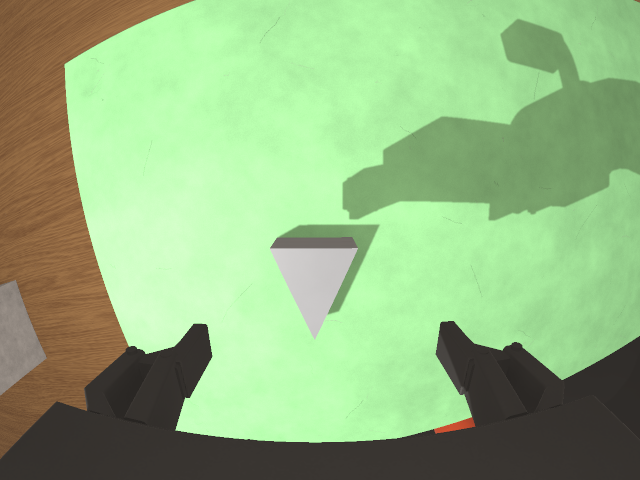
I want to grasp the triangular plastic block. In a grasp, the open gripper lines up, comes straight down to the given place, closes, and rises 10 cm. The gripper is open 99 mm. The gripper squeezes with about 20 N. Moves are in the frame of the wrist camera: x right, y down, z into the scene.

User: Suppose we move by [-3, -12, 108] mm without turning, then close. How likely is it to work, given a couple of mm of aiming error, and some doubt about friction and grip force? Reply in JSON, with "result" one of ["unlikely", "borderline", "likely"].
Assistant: {"result": "borderline"}

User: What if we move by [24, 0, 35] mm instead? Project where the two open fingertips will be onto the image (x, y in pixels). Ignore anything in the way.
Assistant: [274, 323] and [454, 317]

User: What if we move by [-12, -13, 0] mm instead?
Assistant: [182, 310] and [412, 310]

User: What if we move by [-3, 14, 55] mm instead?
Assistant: [236, 336] and [400, 335]

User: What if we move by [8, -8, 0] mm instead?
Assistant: [225, 323] and [454, 319]
